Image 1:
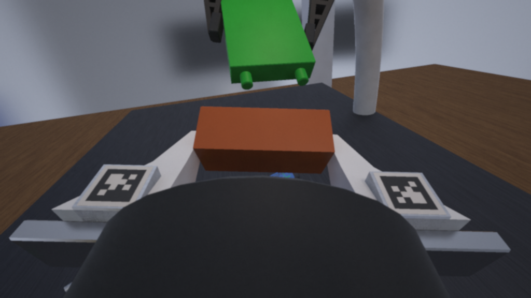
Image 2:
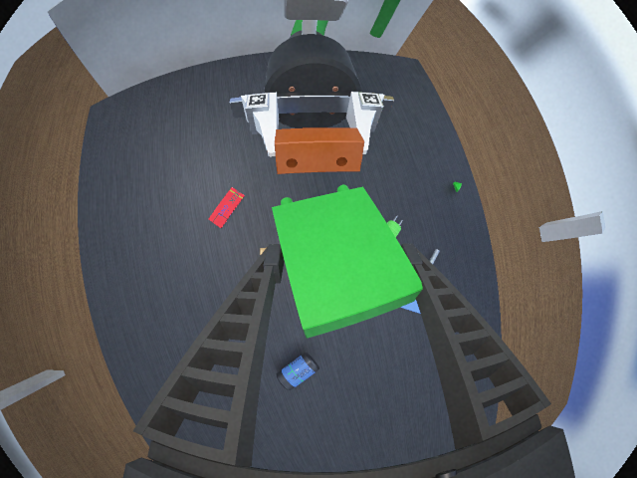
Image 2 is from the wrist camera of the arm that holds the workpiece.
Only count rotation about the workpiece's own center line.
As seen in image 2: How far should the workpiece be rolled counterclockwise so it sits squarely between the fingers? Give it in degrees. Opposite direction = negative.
-2

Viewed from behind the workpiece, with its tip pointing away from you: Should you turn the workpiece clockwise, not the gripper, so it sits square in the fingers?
yes

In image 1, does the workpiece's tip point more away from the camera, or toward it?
toward
